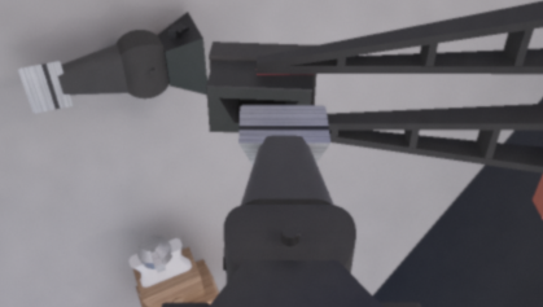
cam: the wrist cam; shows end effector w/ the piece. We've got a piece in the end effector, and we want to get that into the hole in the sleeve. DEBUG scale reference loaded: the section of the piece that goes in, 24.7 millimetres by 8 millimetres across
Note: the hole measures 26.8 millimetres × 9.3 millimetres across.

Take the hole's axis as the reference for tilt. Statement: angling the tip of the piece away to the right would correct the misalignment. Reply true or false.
true

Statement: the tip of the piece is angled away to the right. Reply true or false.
false

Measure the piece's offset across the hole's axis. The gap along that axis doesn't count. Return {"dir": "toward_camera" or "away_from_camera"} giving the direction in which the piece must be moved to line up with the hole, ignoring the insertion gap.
{"dir": "away_from_camera"}

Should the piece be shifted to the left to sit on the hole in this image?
Yes

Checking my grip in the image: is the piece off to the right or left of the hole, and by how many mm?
Right, 8 mm
